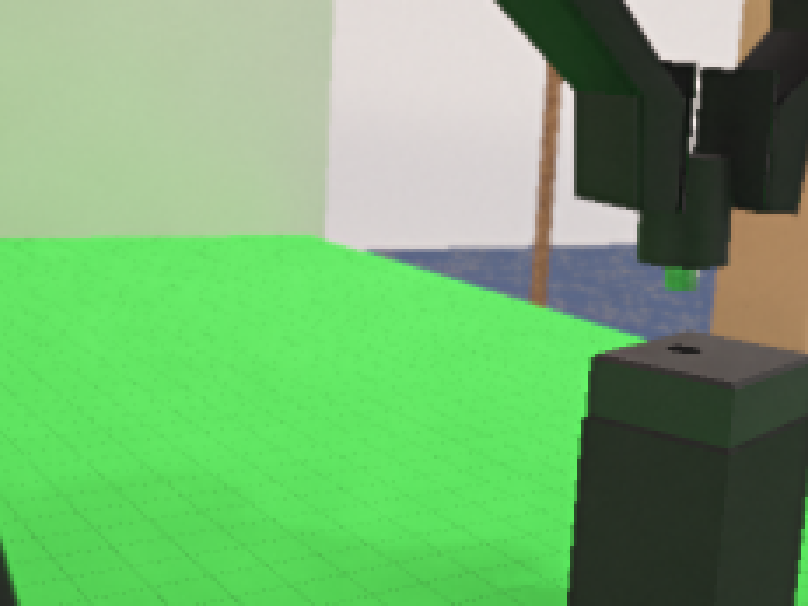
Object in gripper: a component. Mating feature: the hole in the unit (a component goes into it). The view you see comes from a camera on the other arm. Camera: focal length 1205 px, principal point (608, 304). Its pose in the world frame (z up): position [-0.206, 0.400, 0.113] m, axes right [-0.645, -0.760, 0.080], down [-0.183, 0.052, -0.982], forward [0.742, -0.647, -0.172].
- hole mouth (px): (684, 349)
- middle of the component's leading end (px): (680, 288)
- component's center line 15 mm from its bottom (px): (684, 212)
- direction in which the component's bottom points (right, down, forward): [-0.04, 0.98, 0.18]
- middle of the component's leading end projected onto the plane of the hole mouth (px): (675, 350)
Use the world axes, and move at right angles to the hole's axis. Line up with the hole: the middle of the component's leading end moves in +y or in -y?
-y
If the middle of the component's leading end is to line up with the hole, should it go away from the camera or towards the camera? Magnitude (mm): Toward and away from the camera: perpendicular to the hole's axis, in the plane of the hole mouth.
Hard to tell from this view: somewhere between 3.0 mm towards and 12.0 mm away. I'd look again from closer, or from another side.
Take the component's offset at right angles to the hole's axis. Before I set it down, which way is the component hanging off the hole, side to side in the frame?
Left
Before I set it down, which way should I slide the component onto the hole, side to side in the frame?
Right
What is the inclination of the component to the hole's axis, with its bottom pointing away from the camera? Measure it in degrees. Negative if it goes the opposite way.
+1
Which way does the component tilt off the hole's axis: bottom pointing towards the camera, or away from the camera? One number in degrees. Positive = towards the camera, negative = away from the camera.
-1
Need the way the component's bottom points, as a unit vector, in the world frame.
[-0.02, -0.03, -1.00]
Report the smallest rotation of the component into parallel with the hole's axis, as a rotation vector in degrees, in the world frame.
[2, -1, 0]
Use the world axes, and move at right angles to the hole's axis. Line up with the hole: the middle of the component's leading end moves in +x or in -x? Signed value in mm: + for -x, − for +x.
+0.4
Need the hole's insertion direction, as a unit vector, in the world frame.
[0.00, 0.00, -1.00]
